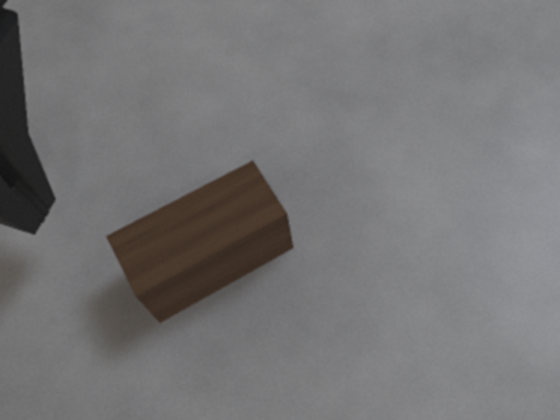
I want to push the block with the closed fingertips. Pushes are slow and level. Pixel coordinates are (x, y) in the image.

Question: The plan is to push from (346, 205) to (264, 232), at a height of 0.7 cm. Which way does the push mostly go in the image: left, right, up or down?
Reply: left

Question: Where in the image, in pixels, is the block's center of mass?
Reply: (205, 242)

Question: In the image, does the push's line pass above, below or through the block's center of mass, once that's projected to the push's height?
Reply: Through it

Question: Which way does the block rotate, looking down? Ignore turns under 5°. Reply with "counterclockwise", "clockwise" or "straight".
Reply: straight
